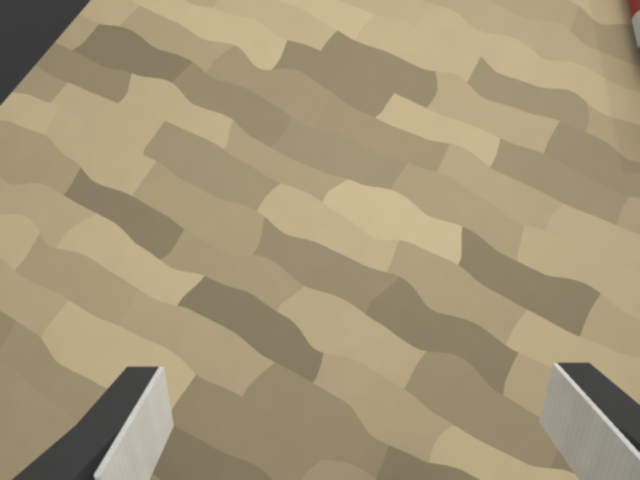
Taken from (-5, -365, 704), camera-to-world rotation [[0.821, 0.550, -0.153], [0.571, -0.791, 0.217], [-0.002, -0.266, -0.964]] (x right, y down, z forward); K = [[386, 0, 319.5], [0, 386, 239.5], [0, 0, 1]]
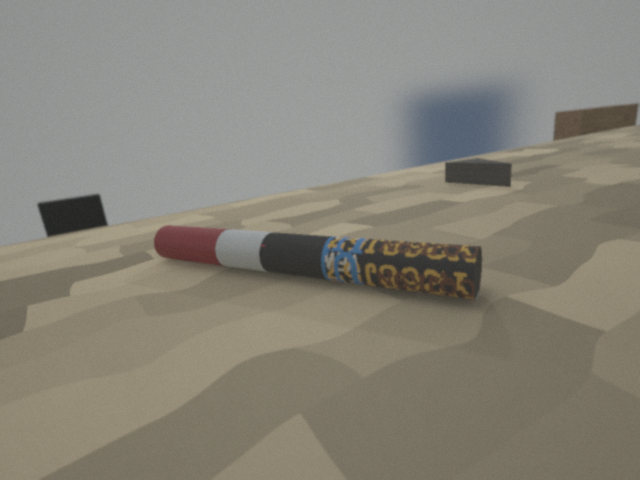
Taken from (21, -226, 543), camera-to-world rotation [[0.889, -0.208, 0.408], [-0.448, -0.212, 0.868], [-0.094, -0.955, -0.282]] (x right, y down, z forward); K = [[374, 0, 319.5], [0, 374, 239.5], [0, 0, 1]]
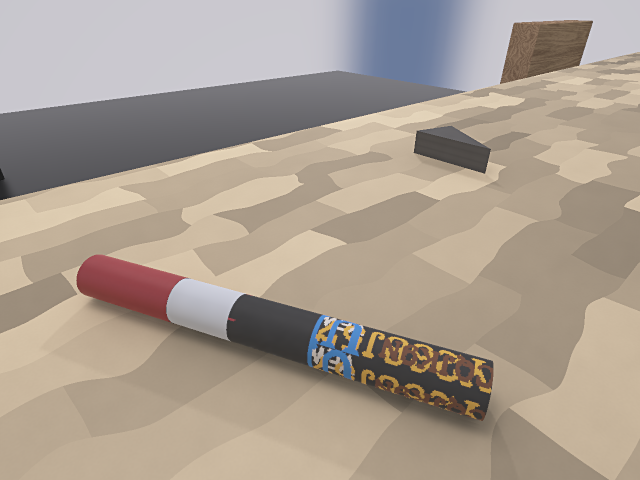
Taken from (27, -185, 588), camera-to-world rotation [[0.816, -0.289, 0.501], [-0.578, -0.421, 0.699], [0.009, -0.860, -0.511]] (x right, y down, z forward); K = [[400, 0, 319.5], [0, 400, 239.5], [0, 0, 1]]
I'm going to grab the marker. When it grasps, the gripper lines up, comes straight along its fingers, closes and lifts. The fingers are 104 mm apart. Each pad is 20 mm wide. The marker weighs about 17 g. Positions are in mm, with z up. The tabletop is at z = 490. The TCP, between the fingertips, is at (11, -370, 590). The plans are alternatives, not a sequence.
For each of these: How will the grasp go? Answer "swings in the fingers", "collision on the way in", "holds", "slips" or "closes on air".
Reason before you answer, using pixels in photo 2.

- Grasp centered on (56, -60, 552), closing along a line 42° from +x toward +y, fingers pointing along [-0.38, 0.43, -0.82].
Open fingertips: (109, 120) and (273, 117)
Their height above the table: 62 mm
Way in: clear.
Between the pads: nothing. They close 48 mm short of it.
Answer: closes on air

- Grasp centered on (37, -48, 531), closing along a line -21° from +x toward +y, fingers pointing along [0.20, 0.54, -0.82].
Open fingertips: (50, 185) and (291, 160)
Their height above the table: 41 mm
Way in: clear.
Between the pads: nothing. They close 23 mm short of it.
Answer: closes on air

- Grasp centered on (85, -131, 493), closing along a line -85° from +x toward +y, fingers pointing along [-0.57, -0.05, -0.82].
Open fingertips: (302, 249) and (536, 355)
Their height above the table: 3 mm
Way in: a finger hits the table at (311, 246).
Answer: collision on the way in
